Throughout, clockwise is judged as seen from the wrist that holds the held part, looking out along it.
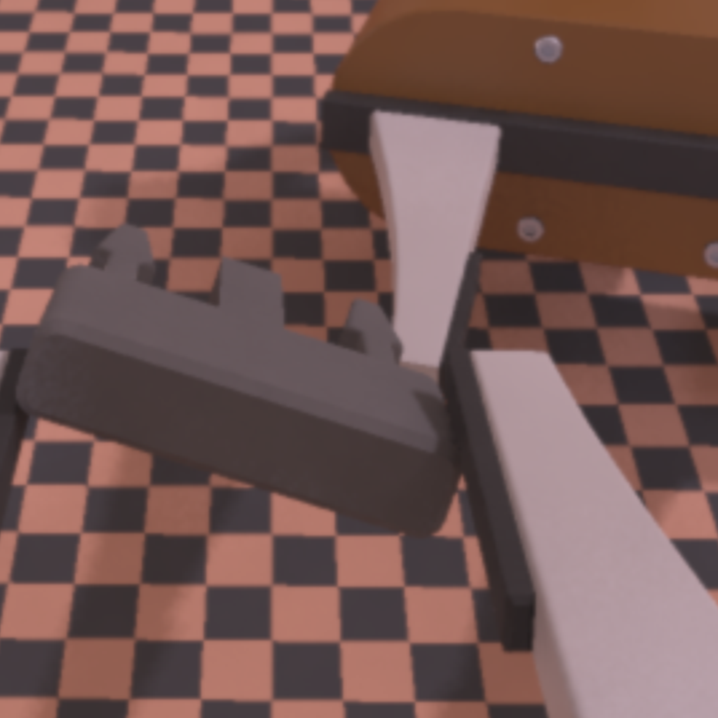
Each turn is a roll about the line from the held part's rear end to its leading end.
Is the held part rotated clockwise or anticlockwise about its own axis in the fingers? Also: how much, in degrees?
Clockwise, 18 degrees

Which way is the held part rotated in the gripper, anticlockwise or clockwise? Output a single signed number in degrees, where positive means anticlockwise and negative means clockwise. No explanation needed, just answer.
-18
